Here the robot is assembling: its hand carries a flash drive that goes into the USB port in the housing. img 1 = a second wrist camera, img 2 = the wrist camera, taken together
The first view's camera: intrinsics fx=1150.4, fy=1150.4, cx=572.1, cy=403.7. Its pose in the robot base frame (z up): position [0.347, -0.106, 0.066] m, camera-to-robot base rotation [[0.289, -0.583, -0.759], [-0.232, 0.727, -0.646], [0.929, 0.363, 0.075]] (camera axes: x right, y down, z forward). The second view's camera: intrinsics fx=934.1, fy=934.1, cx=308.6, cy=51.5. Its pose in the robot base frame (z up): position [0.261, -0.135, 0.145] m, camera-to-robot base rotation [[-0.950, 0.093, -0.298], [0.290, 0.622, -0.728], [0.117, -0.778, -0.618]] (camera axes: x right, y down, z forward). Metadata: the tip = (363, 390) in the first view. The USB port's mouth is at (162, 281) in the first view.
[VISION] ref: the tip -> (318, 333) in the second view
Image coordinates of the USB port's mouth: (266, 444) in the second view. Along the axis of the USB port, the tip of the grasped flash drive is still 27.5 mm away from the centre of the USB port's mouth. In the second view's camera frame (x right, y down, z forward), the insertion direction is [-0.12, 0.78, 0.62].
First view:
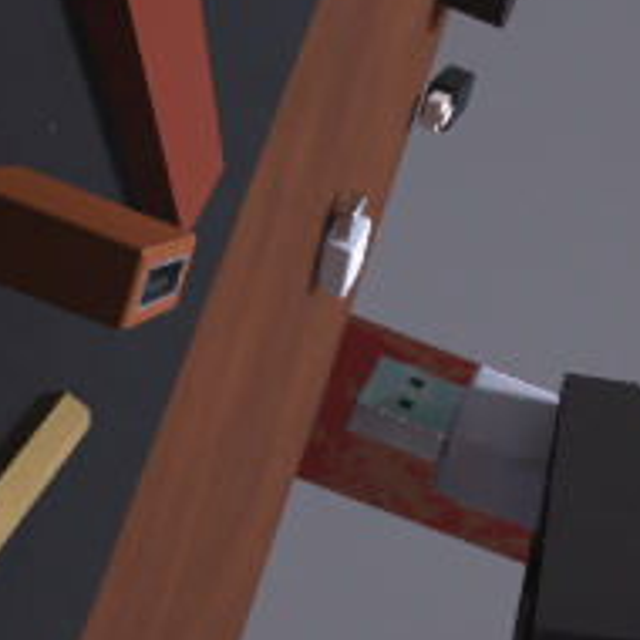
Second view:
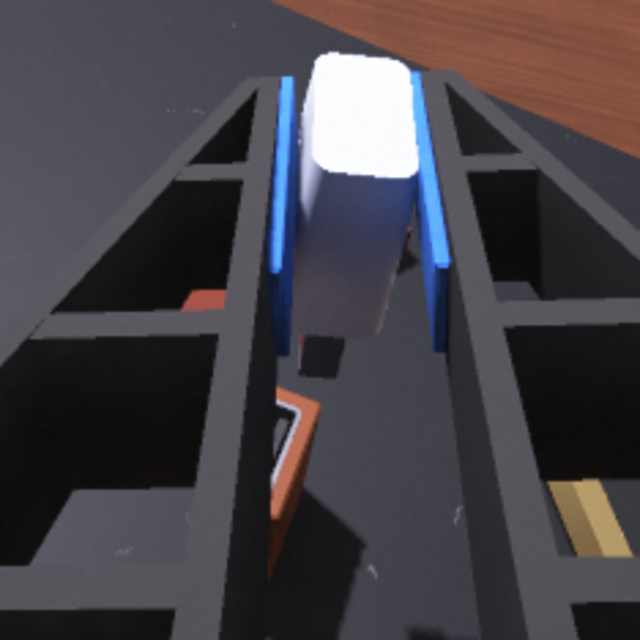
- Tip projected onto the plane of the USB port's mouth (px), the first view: (154, 309)
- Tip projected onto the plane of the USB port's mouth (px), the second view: (293, 453)
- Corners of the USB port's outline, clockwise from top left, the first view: (149, 270), (184, 258), (174, 292), (137, 307)
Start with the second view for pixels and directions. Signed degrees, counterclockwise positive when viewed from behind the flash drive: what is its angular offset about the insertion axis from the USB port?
+18
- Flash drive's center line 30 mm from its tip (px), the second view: (355, 152)
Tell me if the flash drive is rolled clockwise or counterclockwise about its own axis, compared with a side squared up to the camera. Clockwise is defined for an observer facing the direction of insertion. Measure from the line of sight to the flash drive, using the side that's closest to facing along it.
Counterclockwise
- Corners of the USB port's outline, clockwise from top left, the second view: (266, 400), (297, 412), (266, 491), (233, 478)
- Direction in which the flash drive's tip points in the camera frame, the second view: [-0.12, 0.78, 0.62]
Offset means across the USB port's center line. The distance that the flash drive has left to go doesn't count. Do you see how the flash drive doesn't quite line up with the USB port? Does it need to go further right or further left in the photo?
It needs to go further left.
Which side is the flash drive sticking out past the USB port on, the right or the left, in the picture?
right
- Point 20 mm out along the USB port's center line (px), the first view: (316, 341)
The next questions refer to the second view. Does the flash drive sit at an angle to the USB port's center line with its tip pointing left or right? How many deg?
0°
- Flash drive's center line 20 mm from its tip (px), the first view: (512, 448)
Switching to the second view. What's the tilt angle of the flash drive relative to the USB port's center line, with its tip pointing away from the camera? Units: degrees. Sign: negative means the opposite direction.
0
